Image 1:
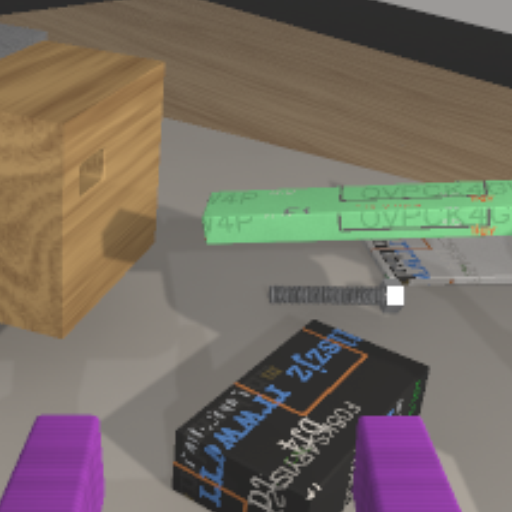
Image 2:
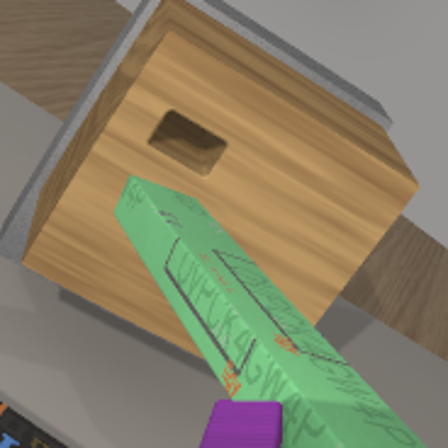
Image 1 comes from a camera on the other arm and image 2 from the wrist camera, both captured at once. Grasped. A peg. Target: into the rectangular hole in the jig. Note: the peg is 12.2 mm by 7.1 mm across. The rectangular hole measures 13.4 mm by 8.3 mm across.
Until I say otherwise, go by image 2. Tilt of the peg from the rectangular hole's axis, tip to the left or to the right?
Left
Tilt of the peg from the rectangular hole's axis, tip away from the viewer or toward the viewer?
Away
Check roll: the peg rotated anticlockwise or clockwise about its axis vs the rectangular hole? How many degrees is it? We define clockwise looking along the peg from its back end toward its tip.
6.9° anticlockwise
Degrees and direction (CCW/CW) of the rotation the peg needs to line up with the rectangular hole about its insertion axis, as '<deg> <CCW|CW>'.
6.9 CW
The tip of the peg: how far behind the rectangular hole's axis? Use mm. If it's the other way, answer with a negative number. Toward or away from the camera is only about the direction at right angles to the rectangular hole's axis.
-2
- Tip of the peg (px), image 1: (208, 217)
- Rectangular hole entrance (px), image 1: (92, 172)
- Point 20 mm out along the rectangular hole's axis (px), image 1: (169, 189)
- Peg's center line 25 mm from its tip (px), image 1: (318, 213)
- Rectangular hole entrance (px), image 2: (188, 144)
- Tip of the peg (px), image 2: (155, 206)
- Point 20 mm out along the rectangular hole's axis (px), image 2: (191, 184)
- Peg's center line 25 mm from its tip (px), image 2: (197, 261)
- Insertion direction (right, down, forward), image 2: [-0.20, -0.40, 0.89]
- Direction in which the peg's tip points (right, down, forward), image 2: [-0.43, -0.31, 0.85]
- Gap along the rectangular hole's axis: 32 mm
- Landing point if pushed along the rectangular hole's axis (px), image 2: (155, 138)
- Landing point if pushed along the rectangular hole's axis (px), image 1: (81, 189)
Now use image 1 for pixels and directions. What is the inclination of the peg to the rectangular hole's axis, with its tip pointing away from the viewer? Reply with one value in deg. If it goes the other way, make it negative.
-2.7
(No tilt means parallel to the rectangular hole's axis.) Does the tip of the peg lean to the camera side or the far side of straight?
It leans to the camera side, by 2.7°.
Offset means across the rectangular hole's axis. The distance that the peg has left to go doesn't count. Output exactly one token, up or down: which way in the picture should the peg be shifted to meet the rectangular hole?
up
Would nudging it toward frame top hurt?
No
